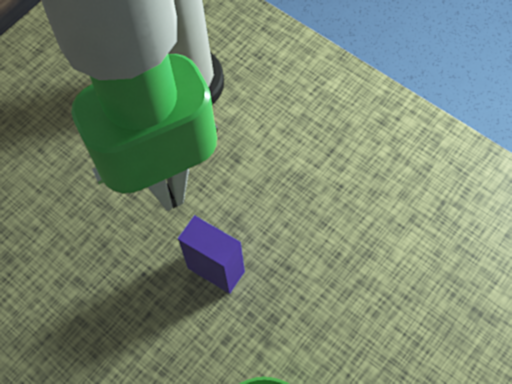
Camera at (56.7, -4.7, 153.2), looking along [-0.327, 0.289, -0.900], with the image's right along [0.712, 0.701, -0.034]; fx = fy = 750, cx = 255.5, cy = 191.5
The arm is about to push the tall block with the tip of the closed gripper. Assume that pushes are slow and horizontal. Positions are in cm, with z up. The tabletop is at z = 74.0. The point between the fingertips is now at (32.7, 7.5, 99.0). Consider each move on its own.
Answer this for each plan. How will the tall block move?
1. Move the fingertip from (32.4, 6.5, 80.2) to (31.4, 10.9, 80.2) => It starts to tip over.
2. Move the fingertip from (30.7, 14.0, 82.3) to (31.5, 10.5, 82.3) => It starts to tip over.
